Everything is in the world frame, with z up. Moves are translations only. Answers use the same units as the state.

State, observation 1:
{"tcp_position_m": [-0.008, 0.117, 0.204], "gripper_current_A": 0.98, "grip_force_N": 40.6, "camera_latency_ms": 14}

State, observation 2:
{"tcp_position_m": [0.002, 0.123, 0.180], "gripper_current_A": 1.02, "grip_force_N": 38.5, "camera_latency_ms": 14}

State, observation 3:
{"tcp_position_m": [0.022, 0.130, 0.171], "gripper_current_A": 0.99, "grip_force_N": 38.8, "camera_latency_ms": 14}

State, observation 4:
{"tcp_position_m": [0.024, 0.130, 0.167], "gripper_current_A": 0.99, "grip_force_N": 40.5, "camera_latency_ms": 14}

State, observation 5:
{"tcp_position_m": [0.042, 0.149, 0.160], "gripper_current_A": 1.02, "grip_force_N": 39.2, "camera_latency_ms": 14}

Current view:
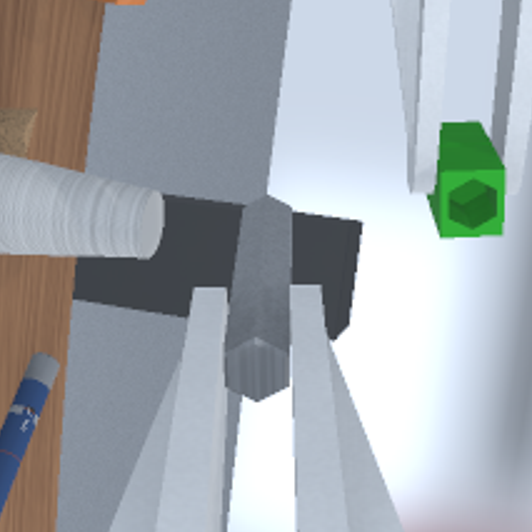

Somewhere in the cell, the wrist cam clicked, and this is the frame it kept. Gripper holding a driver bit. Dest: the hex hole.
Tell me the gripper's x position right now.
0.042
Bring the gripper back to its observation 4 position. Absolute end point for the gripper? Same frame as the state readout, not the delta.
[0.024, 0.130, 0.167]
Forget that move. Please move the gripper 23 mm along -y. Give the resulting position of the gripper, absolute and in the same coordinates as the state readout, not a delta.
[0.042, 0.126, 0.160]
